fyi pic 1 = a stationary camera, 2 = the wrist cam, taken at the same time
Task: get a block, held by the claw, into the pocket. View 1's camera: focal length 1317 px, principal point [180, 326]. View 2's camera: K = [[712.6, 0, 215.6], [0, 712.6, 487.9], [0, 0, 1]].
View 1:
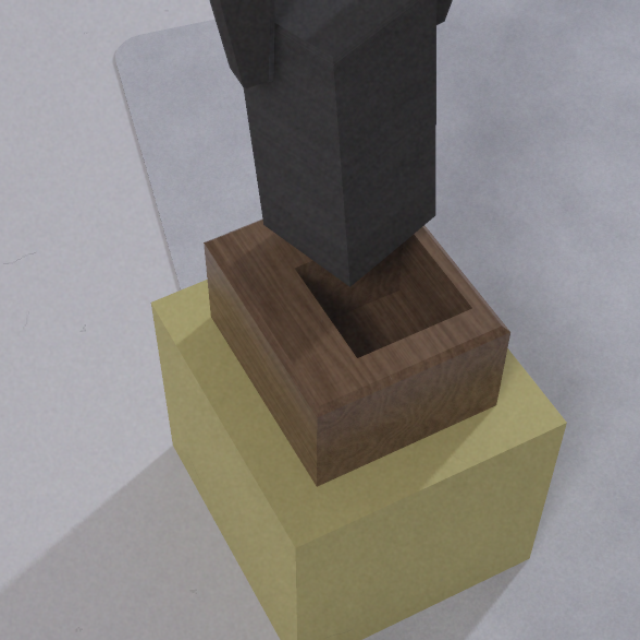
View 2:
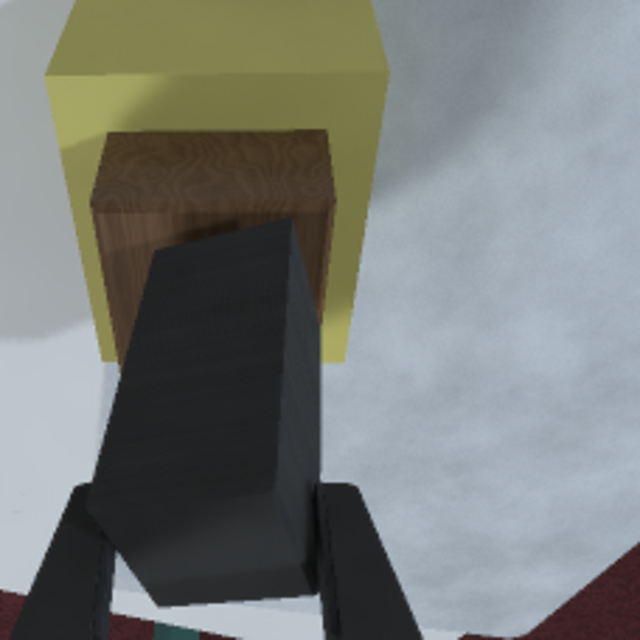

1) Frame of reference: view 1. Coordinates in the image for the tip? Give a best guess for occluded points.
[349, 222]
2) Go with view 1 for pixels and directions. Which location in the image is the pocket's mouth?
[381, 287]
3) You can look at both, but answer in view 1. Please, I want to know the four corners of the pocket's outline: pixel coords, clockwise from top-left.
[294, 268], [404, 222], [472, 308], [357, 358]
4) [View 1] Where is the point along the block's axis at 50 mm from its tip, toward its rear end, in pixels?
[338, 83]
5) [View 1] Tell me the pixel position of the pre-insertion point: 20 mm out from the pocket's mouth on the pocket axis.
[385, 237]
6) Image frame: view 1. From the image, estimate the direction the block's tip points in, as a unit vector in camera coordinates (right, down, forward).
[0.15, 0.60, 0.78]
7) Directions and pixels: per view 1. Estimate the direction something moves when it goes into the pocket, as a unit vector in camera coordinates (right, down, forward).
[0.08, 0.61, 0.79]
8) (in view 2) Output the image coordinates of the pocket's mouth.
[238, 338]
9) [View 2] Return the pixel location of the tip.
[241, 290]
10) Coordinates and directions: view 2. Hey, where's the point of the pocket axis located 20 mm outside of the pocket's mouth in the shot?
[237, 390]
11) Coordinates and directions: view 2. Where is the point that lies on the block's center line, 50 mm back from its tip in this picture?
[222, 442]
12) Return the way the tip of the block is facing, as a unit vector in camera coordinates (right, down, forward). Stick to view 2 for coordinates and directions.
[0.10, -0.77, 0.63]
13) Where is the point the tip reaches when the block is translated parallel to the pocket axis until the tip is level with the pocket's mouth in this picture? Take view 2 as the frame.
[242, 276]
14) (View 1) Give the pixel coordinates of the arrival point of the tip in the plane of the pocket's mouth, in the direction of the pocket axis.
[348, 237]
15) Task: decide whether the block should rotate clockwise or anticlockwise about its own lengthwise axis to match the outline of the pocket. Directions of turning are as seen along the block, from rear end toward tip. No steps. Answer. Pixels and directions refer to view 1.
clockwise
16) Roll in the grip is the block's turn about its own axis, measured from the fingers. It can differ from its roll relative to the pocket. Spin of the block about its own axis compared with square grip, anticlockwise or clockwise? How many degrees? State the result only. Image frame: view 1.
anticlockwise, 18°
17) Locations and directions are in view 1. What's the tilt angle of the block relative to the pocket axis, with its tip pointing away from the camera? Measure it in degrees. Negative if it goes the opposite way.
1
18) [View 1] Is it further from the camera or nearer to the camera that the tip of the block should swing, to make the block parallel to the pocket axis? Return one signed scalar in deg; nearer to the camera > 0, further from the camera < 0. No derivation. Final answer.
1
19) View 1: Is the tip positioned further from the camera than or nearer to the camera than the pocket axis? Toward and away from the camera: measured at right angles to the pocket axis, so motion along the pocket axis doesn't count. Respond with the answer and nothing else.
further
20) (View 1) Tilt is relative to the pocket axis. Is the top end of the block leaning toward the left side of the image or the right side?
Left side
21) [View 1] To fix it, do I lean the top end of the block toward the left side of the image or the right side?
Right side
